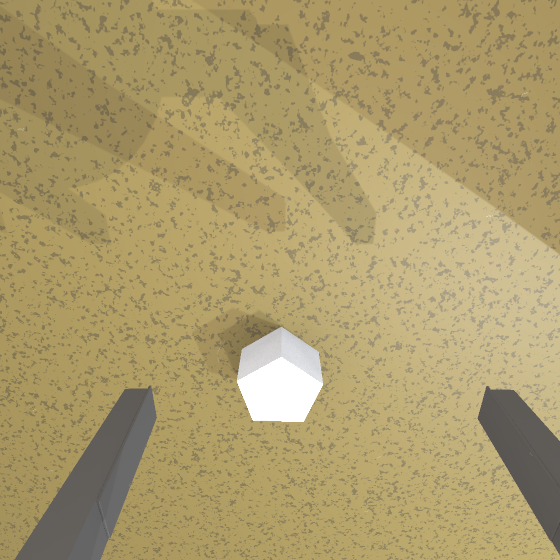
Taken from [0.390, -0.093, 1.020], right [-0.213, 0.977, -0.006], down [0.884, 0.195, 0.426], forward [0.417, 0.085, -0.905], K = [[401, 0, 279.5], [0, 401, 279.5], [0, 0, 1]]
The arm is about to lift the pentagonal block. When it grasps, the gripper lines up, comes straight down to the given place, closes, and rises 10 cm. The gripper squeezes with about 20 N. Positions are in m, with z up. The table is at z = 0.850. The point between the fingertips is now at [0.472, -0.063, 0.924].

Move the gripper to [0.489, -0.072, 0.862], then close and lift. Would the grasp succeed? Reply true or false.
false

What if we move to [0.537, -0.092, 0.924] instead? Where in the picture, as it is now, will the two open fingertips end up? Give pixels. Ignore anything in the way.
[60, 519] and [334, 521]
